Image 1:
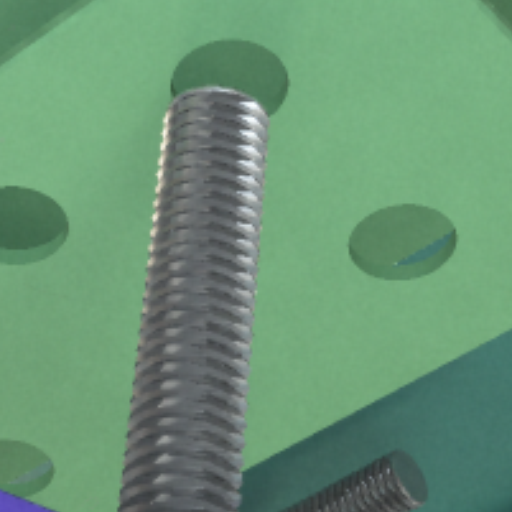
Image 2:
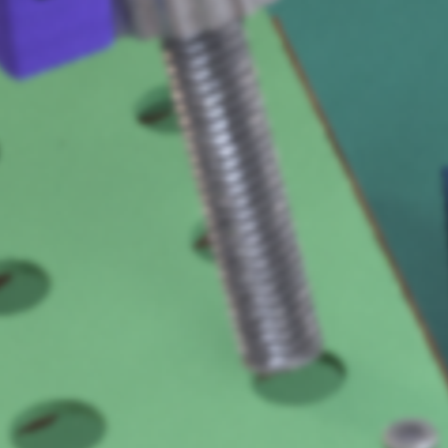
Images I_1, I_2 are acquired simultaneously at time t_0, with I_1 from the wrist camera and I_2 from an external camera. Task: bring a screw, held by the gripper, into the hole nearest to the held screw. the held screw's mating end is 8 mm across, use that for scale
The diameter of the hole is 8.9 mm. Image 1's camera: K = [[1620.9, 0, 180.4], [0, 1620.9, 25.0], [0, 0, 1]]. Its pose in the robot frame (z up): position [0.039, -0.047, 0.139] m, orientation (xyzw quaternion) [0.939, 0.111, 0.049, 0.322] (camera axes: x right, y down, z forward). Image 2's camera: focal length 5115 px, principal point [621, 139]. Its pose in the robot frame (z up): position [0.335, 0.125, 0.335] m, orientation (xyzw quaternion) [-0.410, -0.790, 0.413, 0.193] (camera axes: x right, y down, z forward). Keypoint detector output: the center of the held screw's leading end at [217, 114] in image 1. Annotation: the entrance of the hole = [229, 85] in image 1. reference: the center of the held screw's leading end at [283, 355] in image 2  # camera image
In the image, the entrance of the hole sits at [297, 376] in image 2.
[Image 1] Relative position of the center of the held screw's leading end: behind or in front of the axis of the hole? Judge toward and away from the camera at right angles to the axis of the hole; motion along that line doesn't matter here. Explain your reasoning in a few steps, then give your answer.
Image 1: tip at [217, 114], hole at [229, 85]
Image 2: tip at [283, 355], hole at [297, 376]
Let g be the gap along the axis, d the offset away from image 1's camera, and s the offset to the right in image 1
s ≈ -1.0 mm
In image 1 it looks 2.1 mm out along the axis: 0.65 g + 0.76 d = 2.1
In image 2 it looks -1.1 mm across the axis (right is positive): -0.91 d - 0.42 s = -1.1
Solving: g = 1.3 mm, d = 1.7 mm
Final answer: behind
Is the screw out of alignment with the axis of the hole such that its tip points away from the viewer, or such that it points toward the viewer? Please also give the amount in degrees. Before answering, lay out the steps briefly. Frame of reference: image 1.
If it were straight, the screw would be seen about 41° from end-on
It's seen about 54° from end-on
Its tail end leans 54 - 41 = 13° away from the viewer, so its tip points toward the viewer
Final answer: 13° toward
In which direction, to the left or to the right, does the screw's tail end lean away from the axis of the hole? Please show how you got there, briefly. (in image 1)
Tip at [217, 114]
20 mm back along its center line: [194, 353]
If it were straight, that would be at [229, 315]
The difference has a component of 38.3 px to the left
At about 15.02 px/mm, that's 38.3 / 15.02 = 2.5 mm
Its tail end leans asin(2.5 / 20) = 7° that way, so its tip points to the right
Final answer: left
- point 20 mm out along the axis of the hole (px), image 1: [243, 282]
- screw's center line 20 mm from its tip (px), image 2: [234, 160]
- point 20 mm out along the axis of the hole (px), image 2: [282, 199]
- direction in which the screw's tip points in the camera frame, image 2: [0.20, 0.89, 0.41]
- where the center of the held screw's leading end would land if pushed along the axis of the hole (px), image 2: [284, 366]
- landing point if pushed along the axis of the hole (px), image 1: [217, 103]
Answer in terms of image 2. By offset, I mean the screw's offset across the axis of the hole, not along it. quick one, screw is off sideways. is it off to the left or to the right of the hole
to the left
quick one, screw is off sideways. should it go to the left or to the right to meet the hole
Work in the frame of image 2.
to the right
